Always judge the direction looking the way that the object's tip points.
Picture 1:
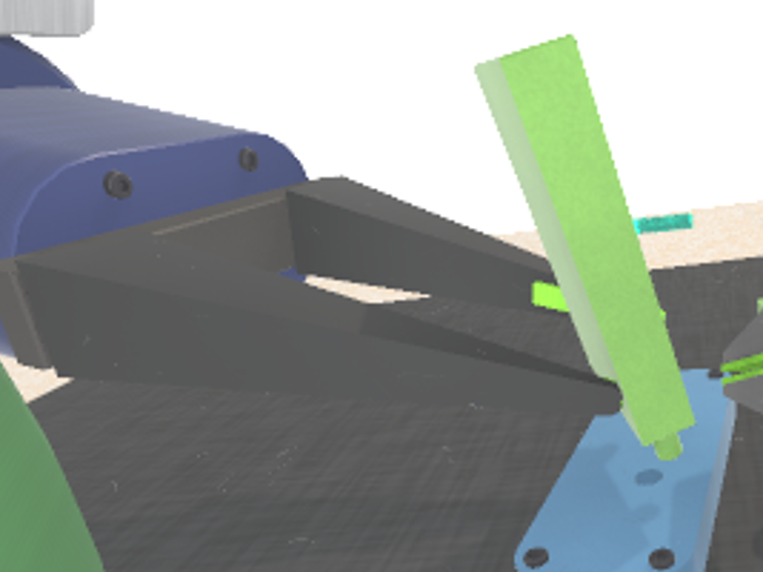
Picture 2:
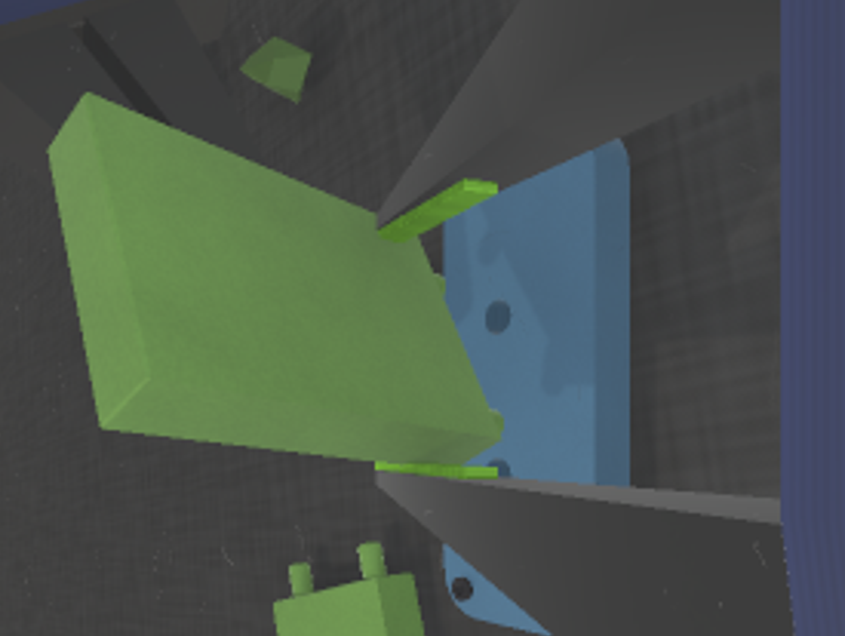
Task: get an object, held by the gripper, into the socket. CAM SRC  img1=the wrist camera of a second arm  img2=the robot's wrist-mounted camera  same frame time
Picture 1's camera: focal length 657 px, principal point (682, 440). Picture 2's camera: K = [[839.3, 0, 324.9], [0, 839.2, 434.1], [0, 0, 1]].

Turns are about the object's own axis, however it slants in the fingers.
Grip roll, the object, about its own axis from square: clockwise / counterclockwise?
counterclockwise
